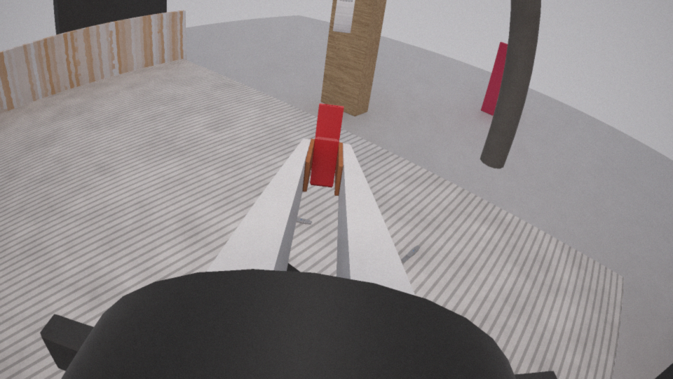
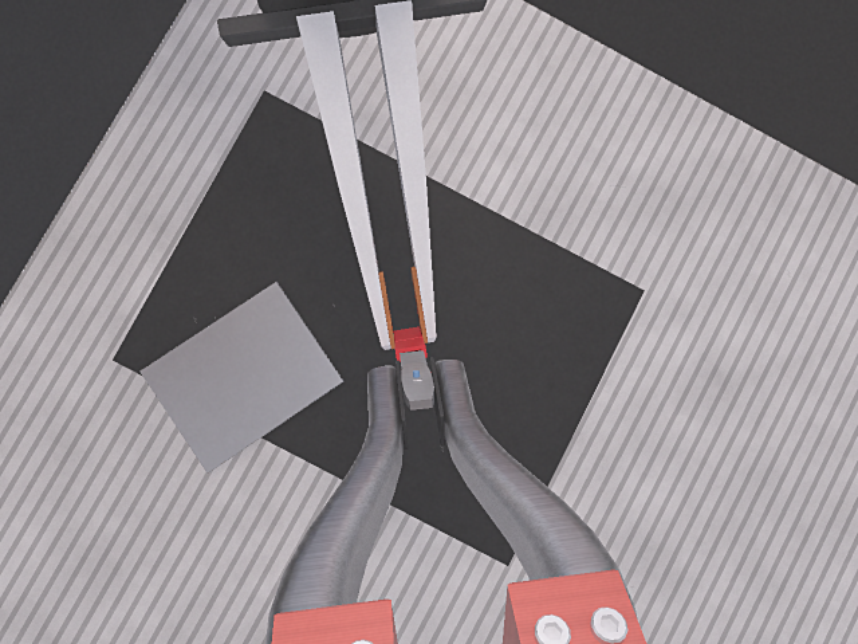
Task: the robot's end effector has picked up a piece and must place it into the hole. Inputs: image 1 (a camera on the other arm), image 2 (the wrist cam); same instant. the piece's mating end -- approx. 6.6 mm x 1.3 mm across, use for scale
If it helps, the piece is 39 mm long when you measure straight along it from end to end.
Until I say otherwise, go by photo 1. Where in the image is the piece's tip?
(341, 32)
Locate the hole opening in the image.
(331, 105)
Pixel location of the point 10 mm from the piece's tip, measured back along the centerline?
(345, 6)
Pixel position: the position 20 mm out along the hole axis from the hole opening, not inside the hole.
(338, 57)
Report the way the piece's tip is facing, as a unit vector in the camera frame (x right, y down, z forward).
[-0.13, 0.94, 0.32]
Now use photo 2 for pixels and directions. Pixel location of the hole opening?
(411, 353)
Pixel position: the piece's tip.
(411, 353)
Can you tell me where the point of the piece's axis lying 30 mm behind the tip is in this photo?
(418, 389)
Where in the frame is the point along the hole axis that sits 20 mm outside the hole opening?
(414, 368)
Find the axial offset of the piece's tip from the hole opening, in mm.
29.8 mm
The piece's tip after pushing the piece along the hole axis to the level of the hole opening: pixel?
(407, 333)
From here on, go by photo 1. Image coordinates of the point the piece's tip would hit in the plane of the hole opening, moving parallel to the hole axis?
(331, 108)
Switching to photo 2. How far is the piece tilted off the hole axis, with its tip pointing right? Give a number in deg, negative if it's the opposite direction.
0
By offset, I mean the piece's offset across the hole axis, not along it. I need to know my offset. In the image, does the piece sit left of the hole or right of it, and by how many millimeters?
Left of it, 1.1 mm
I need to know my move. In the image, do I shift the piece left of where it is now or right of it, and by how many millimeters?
Right of it, 1.1 mm
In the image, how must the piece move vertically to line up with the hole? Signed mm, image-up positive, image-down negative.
-6.6 mm
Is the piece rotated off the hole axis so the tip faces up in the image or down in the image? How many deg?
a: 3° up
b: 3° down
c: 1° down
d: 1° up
a
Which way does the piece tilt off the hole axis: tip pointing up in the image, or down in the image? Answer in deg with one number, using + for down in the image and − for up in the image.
-3
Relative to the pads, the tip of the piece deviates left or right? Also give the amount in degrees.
0°
